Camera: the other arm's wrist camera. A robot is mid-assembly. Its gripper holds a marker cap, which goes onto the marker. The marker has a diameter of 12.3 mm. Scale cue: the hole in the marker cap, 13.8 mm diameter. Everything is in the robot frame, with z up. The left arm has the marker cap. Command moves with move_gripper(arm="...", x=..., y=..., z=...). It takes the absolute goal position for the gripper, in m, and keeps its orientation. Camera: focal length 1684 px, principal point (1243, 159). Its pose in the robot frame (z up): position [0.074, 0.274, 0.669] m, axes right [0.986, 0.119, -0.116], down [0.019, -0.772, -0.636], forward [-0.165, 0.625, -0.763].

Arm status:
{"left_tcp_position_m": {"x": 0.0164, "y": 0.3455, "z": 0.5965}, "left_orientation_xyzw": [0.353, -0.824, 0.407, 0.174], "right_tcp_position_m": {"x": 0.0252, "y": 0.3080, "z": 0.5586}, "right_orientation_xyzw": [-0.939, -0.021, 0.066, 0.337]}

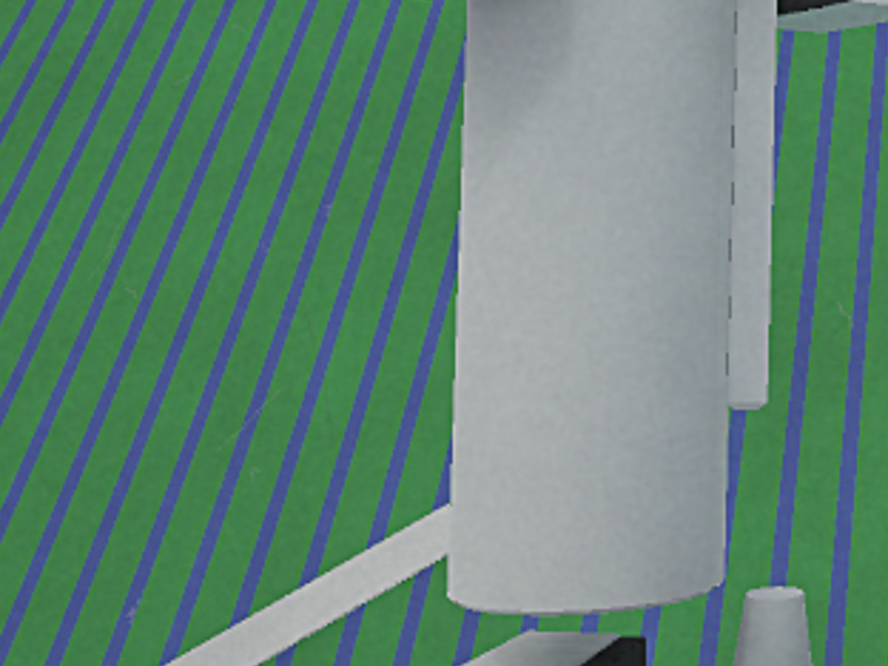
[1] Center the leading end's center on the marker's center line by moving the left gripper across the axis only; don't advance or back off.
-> move_gripper(arm="left", x=0.0259, y=0.3495, z=0.5913)
